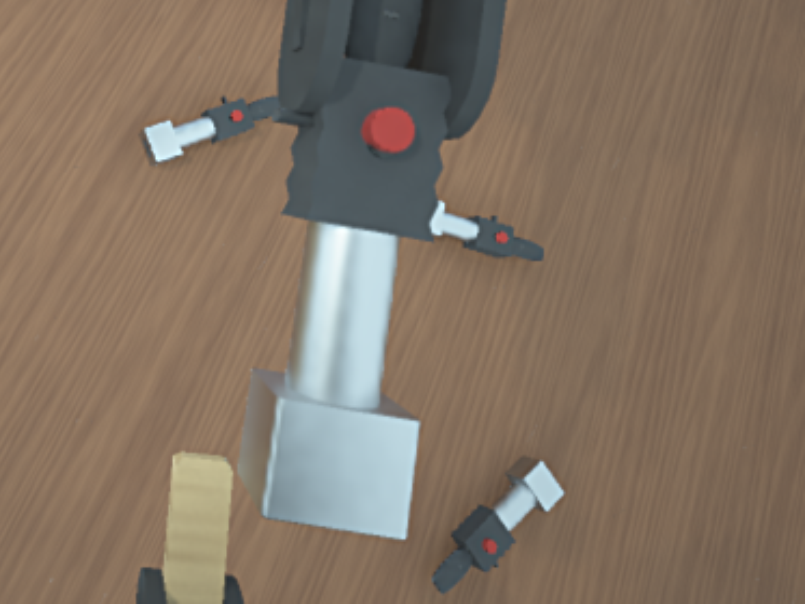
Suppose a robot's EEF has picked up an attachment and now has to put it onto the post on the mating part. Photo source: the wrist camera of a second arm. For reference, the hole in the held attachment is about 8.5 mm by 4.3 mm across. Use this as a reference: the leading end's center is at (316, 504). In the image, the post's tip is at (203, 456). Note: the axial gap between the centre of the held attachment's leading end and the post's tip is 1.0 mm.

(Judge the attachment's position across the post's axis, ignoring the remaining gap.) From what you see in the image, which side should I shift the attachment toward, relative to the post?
The left

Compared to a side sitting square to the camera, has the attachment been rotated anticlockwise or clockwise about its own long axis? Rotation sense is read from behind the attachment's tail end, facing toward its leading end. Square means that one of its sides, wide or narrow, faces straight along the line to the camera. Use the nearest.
anticlockwise

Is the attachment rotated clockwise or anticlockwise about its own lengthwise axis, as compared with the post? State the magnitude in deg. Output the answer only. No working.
anticlockwise, 2.0°

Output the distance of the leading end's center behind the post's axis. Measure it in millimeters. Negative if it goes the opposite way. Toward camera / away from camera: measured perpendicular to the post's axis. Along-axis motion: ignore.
-11.0

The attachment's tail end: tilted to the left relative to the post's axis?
no

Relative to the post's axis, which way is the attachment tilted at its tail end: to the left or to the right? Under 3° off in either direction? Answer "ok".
right

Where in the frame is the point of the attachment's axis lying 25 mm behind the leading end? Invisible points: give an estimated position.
(344, 296)

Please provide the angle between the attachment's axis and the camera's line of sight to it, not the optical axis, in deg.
70.3°

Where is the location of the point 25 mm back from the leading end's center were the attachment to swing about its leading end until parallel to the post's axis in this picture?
(329, 294)

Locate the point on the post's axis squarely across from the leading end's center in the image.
(203, 449)

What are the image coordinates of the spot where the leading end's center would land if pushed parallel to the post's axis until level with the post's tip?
(315, 512)
